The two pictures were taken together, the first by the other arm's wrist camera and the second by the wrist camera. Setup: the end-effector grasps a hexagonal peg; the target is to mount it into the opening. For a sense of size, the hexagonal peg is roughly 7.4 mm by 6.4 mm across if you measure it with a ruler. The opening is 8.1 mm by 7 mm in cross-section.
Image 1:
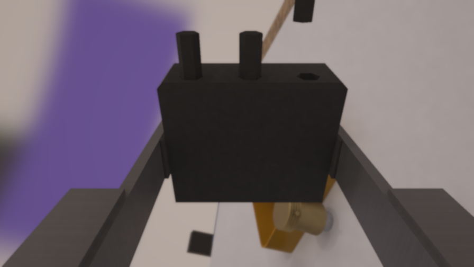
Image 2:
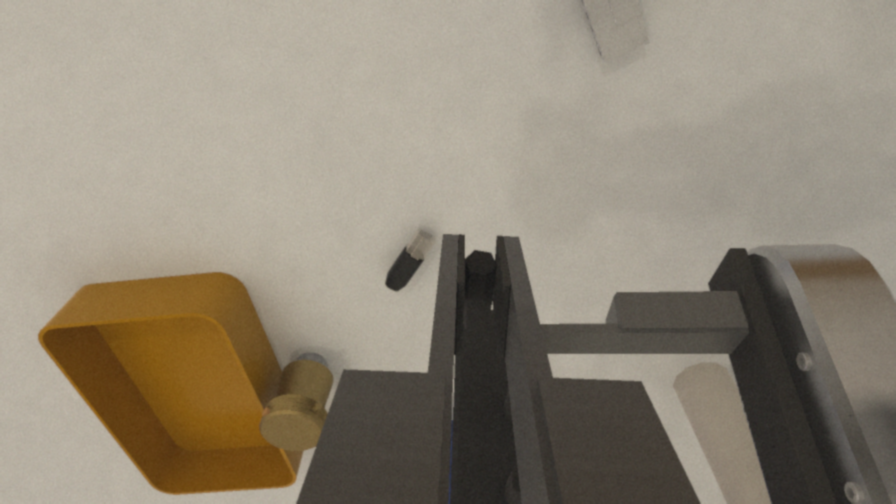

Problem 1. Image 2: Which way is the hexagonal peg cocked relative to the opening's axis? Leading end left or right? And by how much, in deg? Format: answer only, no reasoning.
0 degrees

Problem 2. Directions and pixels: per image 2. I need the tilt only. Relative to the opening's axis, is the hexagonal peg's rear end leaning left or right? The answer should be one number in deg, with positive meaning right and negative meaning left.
0

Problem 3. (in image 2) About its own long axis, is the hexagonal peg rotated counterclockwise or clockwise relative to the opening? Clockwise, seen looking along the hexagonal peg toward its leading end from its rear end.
Counterclockwise

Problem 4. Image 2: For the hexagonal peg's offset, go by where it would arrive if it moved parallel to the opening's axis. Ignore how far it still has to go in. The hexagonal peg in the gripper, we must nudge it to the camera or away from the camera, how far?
Away from the camera, 3.6 mm.

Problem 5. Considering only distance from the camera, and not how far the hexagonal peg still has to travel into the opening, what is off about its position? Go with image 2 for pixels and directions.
It is too close to the camera

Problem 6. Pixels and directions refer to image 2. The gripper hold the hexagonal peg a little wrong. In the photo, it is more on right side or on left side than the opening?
Left side

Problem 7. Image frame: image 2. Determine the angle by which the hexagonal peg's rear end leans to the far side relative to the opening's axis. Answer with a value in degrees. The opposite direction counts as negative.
0

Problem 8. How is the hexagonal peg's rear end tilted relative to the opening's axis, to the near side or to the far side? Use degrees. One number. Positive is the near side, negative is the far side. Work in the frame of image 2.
0
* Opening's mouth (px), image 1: [308, 76]
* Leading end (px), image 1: [302, 21]
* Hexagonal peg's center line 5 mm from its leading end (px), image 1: [304, 5]
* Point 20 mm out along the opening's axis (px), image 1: [317, 12]
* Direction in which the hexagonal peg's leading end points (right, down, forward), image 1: [0.00, 0.85, 0.52]
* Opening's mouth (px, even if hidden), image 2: [513, 342]
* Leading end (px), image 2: [474, 320]
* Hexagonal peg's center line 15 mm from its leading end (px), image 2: [477, 291]
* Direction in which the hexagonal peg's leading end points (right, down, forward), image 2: [0.00, 0.58, 0.82]
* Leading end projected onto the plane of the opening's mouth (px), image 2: [472, 346]
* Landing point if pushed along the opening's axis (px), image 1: [296, 65]
